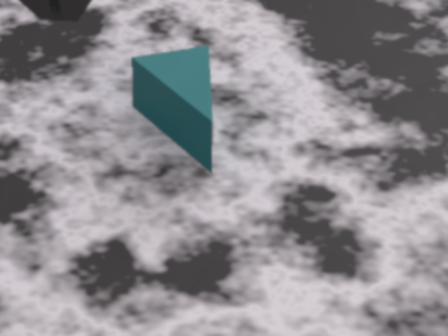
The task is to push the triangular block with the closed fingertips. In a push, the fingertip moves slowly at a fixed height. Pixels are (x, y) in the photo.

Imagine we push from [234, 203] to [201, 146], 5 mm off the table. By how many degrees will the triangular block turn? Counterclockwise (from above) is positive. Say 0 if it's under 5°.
0
